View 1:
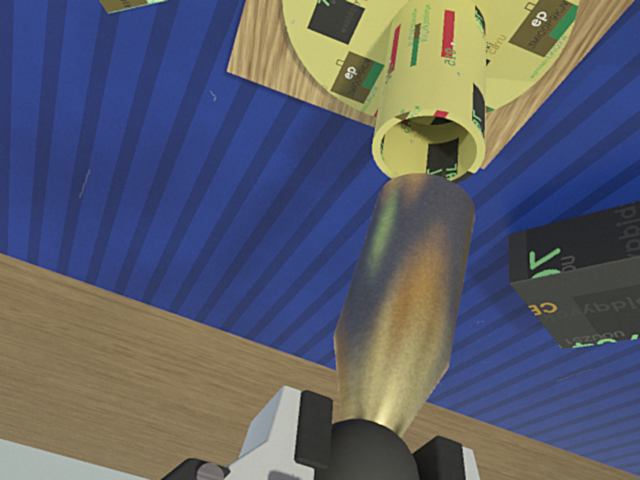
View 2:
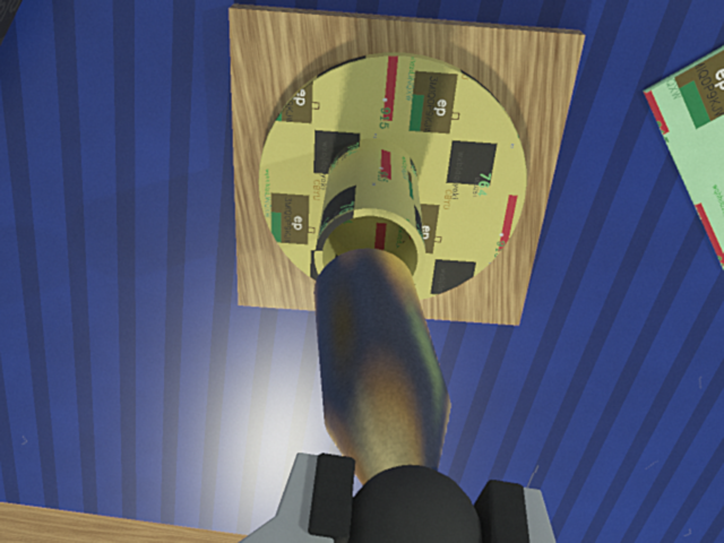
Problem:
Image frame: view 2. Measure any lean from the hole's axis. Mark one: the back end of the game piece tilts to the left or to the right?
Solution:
right
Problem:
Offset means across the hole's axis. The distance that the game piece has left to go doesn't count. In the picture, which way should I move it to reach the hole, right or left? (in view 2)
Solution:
right
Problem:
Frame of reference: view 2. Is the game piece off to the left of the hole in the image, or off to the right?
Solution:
It's off to the left.
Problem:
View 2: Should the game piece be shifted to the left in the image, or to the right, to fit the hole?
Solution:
It should be shifted to the right.
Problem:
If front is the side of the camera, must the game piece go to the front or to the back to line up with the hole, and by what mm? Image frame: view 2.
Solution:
To the back, 1.4 mm.
